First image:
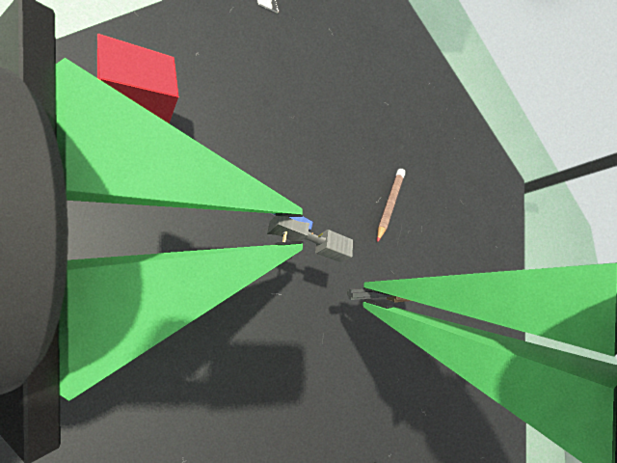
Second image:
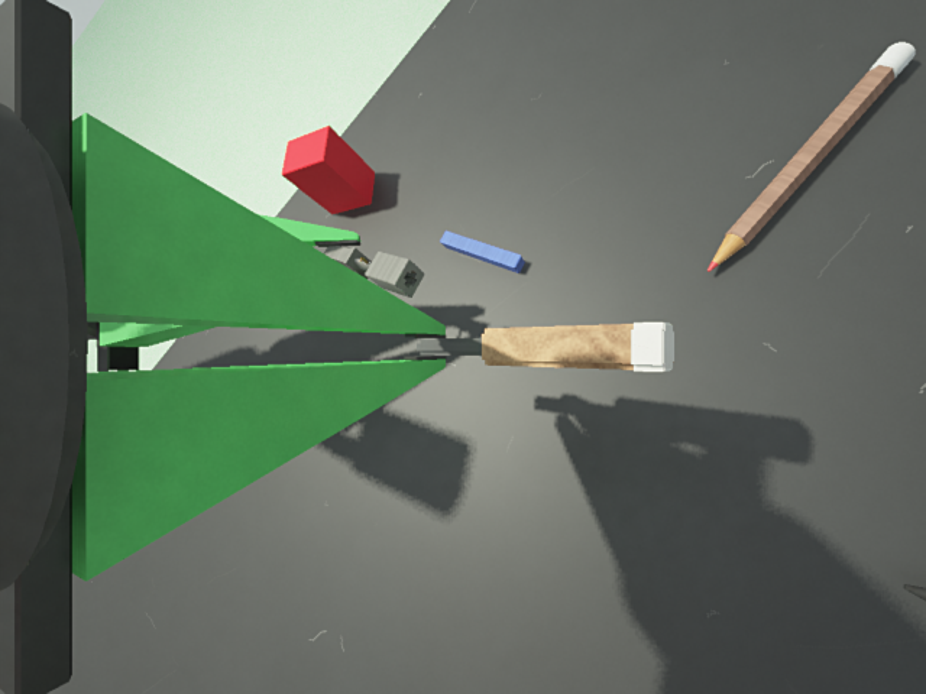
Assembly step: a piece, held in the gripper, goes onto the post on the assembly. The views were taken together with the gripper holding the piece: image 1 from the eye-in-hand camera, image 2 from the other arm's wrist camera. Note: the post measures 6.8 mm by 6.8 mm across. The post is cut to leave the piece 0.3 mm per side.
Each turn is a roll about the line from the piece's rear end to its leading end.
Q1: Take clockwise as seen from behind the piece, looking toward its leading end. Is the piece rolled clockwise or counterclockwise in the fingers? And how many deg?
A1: 23° counterclockwise
